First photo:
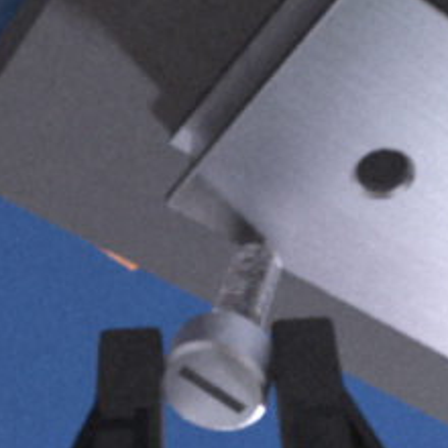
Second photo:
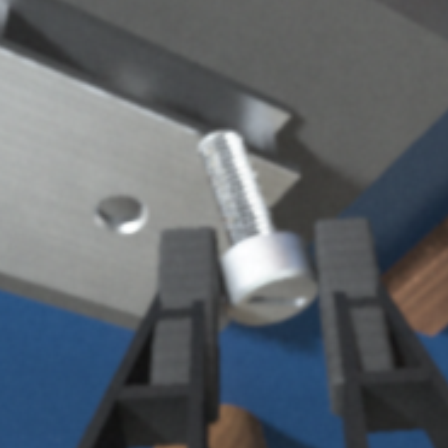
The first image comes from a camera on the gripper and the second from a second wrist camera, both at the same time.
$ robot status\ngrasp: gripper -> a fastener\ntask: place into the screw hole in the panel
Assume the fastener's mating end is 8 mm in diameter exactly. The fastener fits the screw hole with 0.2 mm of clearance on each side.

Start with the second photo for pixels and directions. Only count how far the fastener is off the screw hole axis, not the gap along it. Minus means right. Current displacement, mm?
-18 mm
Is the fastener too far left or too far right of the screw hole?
right
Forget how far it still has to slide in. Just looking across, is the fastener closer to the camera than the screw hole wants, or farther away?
closer
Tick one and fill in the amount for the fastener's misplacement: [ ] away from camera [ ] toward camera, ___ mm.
Toward camera, 18 mm
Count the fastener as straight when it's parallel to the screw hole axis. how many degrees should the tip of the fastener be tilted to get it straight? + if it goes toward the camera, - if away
-7.6°
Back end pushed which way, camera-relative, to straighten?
Toward the camera.
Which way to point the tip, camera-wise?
Away from the camera.
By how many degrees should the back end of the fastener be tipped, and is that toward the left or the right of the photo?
12.5°, toward the left.
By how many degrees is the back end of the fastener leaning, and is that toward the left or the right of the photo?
12.5°, toward the right.
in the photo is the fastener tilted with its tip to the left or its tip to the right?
left
